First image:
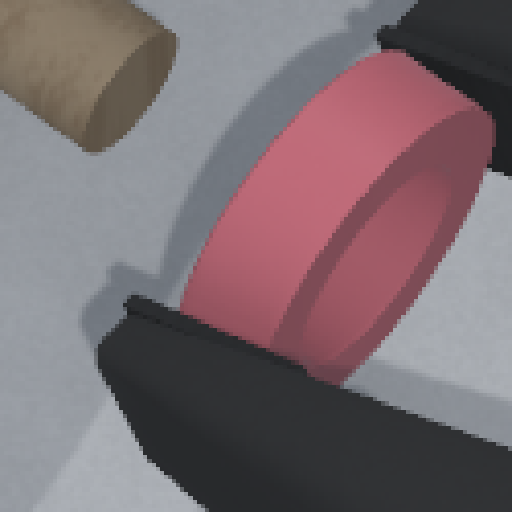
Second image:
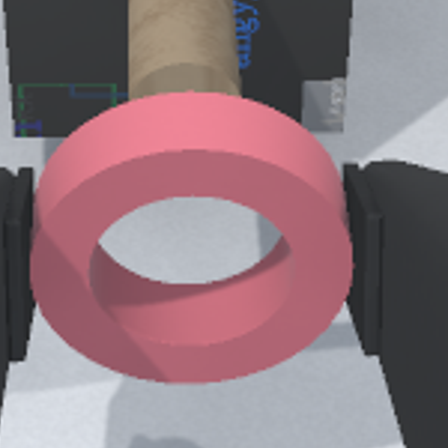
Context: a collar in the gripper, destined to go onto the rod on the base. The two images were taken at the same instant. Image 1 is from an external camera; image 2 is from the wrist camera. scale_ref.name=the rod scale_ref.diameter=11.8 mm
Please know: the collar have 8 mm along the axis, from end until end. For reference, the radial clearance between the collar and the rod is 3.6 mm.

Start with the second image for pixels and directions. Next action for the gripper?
It's lined up and straight, so slide it straight on.
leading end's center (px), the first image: (293,206)
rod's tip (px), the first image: (130,92)
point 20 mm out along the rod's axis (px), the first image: (326,232)
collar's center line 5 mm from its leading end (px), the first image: (342,241)
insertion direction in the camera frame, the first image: [-0.78, -0.54, 0.31]
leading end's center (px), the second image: (189,212)
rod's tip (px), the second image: (184,108)
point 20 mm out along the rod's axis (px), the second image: (190,240)
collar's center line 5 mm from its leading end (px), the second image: (190,248)
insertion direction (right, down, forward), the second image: [-0.01, -0.66, 0.75]
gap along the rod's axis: 16.6 mm
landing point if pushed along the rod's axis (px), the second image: (184,105)
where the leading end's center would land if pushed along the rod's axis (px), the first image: (130,89)
